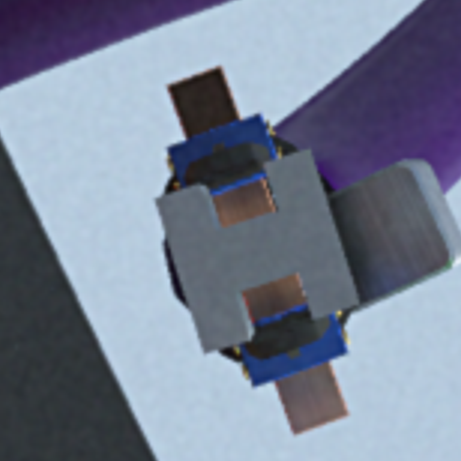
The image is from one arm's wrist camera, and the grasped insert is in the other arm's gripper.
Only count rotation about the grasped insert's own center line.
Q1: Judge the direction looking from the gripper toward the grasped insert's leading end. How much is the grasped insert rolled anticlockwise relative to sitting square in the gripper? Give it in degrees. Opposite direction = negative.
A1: 2.2
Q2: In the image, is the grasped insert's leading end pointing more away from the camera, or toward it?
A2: toward
